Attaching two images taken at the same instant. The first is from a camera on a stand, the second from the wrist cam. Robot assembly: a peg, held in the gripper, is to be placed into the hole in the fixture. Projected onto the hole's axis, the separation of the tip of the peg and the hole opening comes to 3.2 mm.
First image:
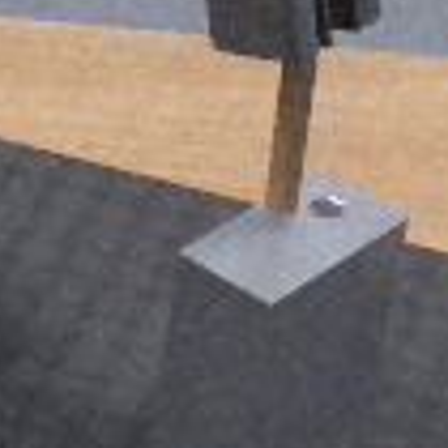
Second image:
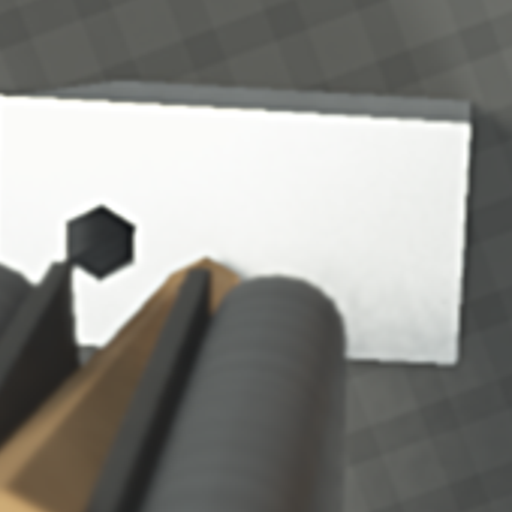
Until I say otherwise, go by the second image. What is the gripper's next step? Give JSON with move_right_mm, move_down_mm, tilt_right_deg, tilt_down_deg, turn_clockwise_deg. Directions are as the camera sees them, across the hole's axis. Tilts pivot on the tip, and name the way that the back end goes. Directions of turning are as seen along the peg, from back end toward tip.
{"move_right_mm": -10.5, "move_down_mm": -4.4, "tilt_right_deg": -3, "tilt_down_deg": 0, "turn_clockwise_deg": 0}
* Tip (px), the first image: x=281, y=206
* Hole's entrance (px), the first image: x=326, y=207
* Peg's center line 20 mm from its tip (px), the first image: x=292, y=122
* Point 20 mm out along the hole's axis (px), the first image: x=341, y=123
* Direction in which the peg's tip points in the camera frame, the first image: [-0.05, 0.76, 0.65]
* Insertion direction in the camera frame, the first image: [-0.08, 0.78, 0.62]
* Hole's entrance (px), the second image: x=100, y=242
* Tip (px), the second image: x=204, y=292
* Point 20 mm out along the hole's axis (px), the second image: x=42, y=275
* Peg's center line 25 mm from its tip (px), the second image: x=163, y=347
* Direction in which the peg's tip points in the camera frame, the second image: [-0.06, -0.15, 0.99]
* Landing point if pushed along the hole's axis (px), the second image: x=210, y=286
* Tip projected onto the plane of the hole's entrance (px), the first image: x=279, y=219
